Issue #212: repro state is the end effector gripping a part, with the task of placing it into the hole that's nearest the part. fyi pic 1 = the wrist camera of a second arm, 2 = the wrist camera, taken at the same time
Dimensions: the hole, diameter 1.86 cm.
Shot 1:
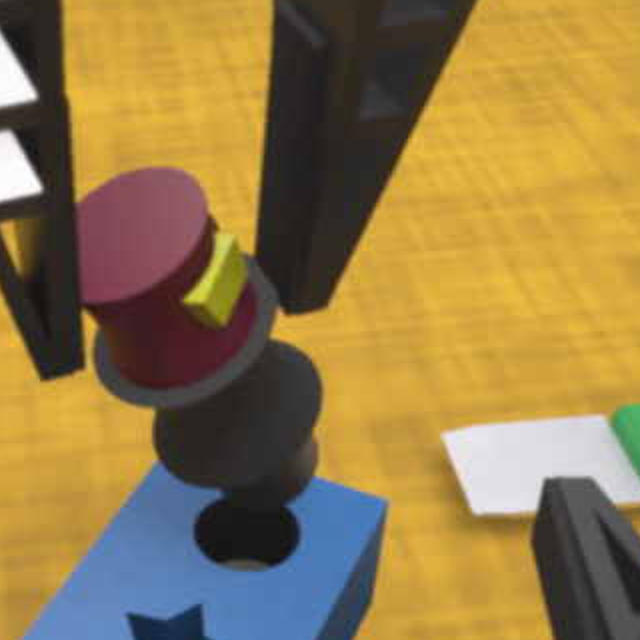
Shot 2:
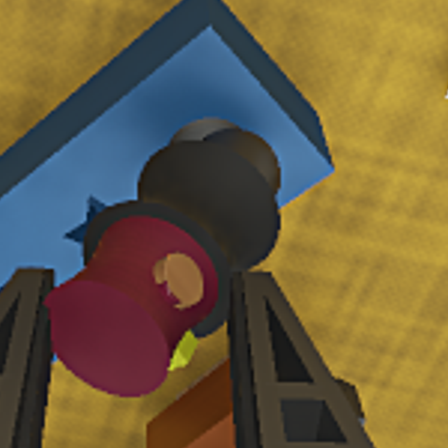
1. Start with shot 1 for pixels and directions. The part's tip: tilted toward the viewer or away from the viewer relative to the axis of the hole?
away

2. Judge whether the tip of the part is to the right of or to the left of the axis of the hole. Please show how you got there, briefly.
Tip at (271, 470), hole at (246, 531)
Gap along the axis ≈ 9.3 mm
Pushed straight in, it lands at (269, 508)
Its miss has a component of 21.0 px to the right
Scale that way ≈ 5.77 px/mm
Offset = 21.0 / 5.77 = 3.6 mm
Final answer: right

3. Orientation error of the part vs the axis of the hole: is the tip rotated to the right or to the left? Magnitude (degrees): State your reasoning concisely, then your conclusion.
Tip at (271, 470)
50 mm back along its center line: (154, 278)
If it were straight, that would be at (287, 208)
The difference has a component of 128.3 px to the left
At about 7.3 px/mm, that's 128.3 / 7.3 = 17.6 mm
Its back end leans asin(17.6 / 50) = 21° that way, so its tip points to the right
Final answer: 21° right

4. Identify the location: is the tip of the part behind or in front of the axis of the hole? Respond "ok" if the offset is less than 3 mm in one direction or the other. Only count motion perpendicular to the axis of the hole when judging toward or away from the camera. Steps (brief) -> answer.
Shot 1: tip at (271, 470), hole at (246, 531)
Shot 2: tip at (241, 165), hole at (209, 158)
Let g be the gap along the axis, d the offset away from shot 1's camera, and s the offset to the right in shot 1
s ≈ 3.6 mm
In shot 1 it looks 10.5 mm out along the axis: 0.68 g + 0.73 d - 0.01 s = 10.5
In shot 2 it looks 1.8 mm out along the axis: 0.47 g - 0.74 d + 0.48 s = 1.8
Solving: g = 9.3 mm, d = 5.8 mm
Final answer: behind

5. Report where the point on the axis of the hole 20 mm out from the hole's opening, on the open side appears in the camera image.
(250, 445)

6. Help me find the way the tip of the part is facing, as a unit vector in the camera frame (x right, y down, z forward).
[0.40, 0.49, 0.77]

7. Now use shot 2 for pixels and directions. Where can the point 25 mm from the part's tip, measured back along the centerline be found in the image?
(190, 229)

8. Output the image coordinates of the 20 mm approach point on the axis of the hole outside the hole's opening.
(212, 207)

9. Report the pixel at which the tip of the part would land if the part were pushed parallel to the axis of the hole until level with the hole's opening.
(238, 143)

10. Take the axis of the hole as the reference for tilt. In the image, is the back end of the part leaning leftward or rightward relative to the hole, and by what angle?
Leftward, 25°

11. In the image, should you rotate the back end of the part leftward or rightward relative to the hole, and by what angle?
Rightward, 25°
